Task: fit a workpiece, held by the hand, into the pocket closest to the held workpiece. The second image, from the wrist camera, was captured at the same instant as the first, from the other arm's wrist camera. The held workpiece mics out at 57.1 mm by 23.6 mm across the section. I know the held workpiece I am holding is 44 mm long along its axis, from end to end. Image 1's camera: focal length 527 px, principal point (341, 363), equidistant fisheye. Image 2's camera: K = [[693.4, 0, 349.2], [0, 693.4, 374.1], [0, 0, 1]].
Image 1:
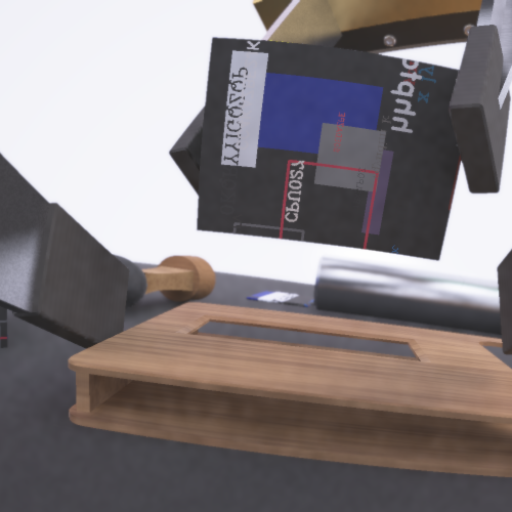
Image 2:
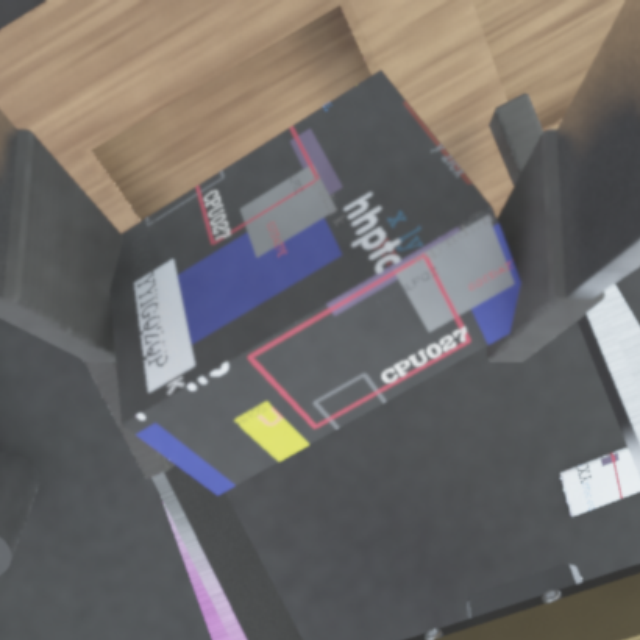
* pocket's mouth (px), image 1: (305, 335)
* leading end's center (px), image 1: (319, 229)
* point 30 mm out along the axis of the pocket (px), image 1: (318, 225)
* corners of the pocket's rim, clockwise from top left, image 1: (184, 331), (209, 316), (408, 339), (422, 359)
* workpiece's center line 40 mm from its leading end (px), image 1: (342, 70)
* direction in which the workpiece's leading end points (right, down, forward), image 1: [-0.14, 0.85, 0.50]
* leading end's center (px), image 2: (272, 207)
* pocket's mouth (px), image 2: (245, 138)
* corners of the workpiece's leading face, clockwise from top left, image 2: (105, 243), (381, 69), (428, 174), (183, 321)
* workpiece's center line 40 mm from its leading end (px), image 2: (330, 349)
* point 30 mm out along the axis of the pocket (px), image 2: (248, 174)
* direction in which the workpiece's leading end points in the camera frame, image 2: [-0.29, -0.69, 0.67]
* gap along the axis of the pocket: 28.6 mm
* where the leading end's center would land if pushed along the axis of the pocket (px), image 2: (266, 168)
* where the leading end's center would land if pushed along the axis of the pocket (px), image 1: (306, 341)
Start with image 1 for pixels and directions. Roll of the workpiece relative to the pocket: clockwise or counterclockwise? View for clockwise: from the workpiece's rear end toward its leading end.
counterclockwise
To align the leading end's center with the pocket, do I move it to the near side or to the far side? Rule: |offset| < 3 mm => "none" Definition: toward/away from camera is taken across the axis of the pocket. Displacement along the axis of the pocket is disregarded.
far side
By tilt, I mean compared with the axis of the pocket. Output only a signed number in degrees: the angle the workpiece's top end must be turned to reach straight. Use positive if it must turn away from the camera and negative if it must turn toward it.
17
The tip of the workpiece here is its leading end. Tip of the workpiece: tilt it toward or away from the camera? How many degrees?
Toward, 17°
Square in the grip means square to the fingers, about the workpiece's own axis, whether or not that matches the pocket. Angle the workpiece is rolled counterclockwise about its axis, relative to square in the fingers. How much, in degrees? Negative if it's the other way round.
+26
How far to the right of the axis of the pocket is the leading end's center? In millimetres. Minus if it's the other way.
+0.5
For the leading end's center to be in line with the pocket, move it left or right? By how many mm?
left, 0.5 mm
